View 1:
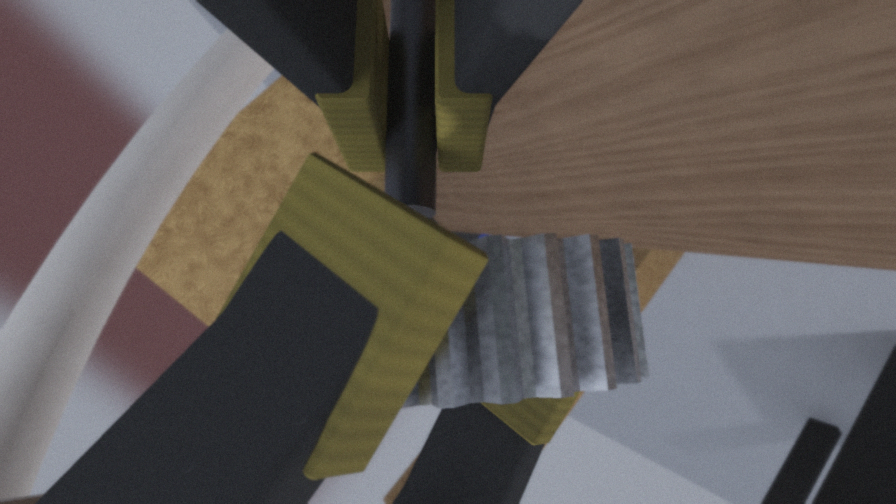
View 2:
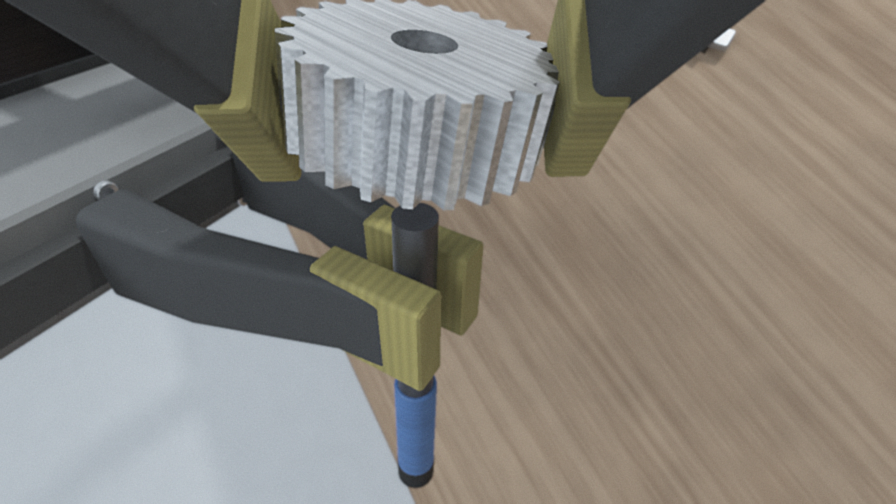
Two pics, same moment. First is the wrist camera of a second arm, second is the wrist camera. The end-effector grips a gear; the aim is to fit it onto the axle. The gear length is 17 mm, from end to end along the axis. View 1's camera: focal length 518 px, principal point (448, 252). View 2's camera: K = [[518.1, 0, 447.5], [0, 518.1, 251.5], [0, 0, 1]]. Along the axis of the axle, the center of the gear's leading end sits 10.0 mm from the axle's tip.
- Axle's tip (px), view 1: (409, 212)
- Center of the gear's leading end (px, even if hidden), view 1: (467, 264)
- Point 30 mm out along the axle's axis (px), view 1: (405, 399)
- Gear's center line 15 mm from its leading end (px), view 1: (476, 366)
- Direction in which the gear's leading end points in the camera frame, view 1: [-0.08, -0.99, 0.15]
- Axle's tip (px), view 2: (415, 216)
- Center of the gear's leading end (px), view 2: (414, 136)
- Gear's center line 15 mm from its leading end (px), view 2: (423, 55)
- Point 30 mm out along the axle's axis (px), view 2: (414, 51)
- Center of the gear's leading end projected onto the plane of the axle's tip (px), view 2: (414, 181)
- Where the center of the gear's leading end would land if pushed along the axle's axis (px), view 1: (467, 201)
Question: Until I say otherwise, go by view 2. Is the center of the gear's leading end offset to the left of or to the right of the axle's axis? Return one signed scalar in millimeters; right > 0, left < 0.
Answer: -0.1
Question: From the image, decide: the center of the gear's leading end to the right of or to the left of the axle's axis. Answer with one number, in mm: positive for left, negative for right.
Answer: +0.1
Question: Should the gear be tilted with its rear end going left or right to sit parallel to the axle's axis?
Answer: Left
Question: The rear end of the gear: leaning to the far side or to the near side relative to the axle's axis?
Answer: Far side
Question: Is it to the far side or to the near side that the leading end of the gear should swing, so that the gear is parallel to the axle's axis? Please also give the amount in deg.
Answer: Far side, 1.8°
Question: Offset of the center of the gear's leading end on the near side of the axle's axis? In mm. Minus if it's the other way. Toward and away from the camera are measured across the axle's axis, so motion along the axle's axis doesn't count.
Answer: -11.3
